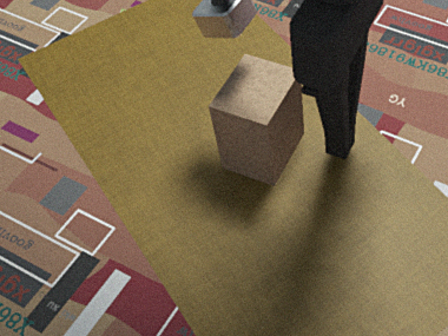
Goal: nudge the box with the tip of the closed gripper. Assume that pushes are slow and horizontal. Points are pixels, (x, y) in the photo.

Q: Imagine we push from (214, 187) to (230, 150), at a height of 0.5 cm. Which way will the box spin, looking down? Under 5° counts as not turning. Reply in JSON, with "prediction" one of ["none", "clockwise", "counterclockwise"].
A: {"prediction": "clockwise"}
